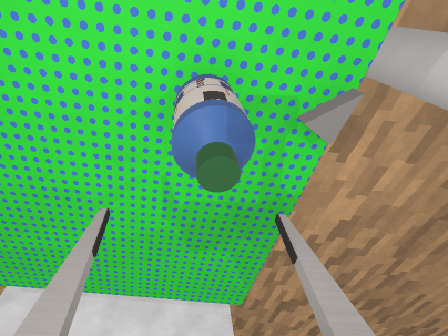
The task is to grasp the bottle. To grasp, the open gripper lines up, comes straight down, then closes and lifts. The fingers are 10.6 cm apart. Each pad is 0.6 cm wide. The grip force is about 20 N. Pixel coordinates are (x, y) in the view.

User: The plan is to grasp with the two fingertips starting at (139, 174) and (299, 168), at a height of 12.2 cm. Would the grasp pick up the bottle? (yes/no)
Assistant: yes
